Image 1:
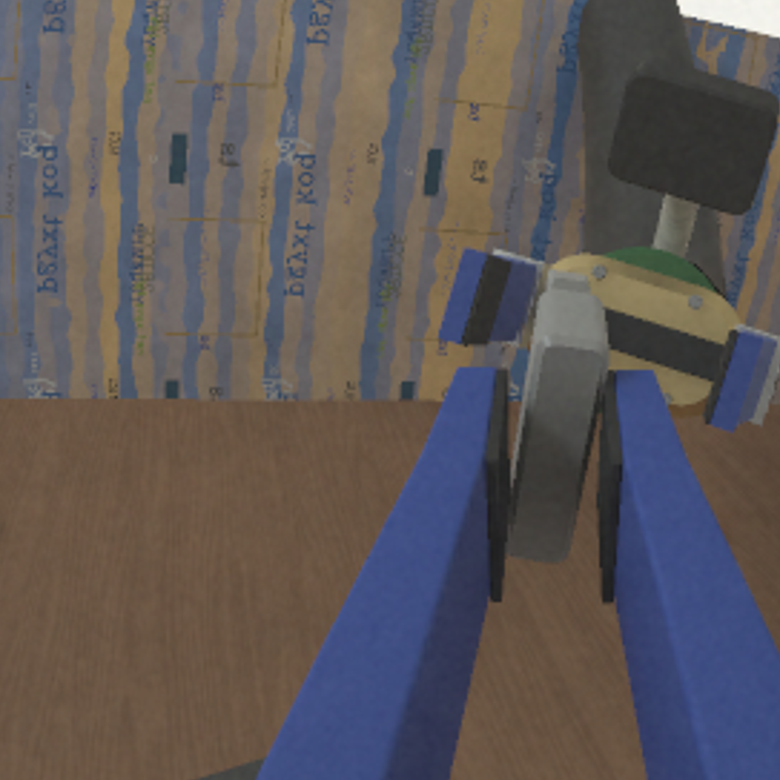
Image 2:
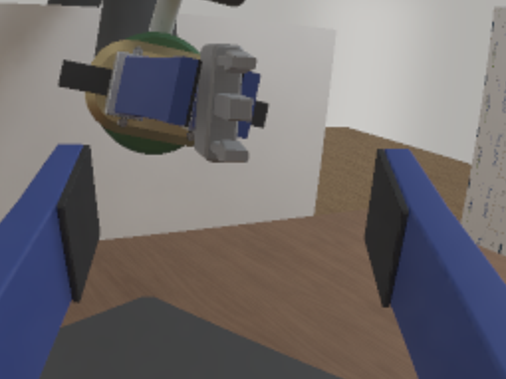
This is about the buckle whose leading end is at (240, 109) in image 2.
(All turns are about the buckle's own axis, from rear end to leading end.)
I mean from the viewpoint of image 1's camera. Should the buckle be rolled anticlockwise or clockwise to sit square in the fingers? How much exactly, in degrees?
Anticlockwise, 8 deg

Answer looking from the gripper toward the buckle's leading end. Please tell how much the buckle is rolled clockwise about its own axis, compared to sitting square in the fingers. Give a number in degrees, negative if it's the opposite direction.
8

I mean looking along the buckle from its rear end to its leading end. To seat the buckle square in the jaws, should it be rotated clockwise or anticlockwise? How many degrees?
Anticlockwise, 8 deg

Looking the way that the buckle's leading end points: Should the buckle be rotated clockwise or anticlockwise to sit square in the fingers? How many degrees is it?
Anticlockwise, 8 deg
